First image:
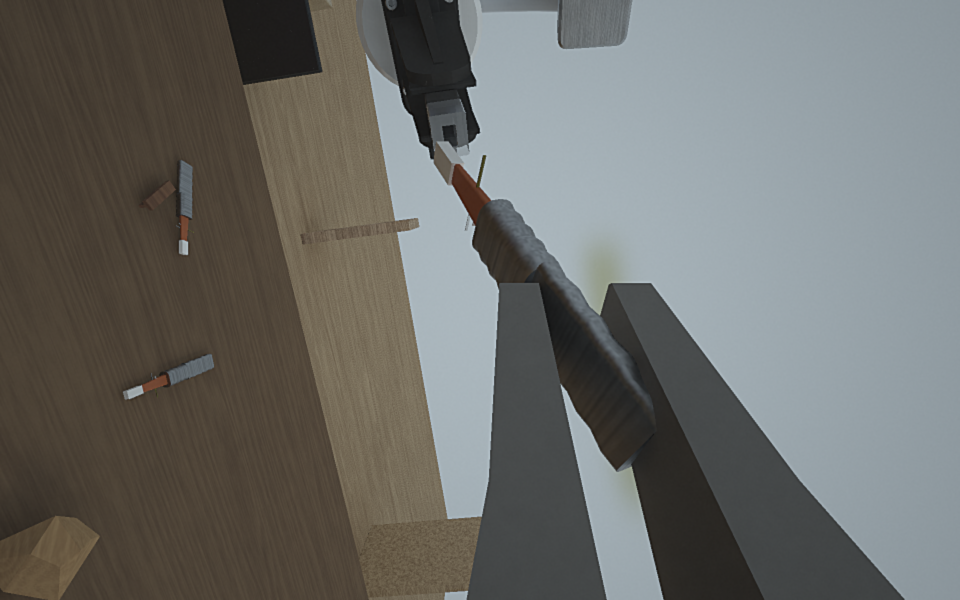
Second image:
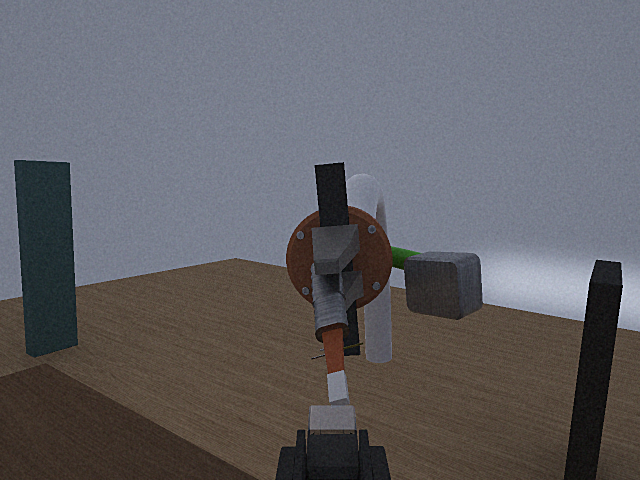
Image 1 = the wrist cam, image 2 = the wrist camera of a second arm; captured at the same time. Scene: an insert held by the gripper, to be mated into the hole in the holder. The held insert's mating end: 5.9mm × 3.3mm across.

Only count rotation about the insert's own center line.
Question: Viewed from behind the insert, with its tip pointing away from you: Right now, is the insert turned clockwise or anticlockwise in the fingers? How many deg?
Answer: clockwise, 13°

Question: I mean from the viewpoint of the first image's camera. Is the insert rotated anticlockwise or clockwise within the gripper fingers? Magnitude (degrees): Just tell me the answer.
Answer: clockwise, 13°

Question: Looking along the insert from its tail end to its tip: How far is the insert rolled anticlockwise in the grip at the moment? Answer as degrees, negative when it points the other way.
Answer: -13

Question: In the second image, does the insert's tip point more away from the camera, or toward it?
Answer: toward

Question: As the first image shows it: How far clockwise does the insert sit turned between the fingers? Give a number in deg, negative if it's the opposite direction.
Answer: +13
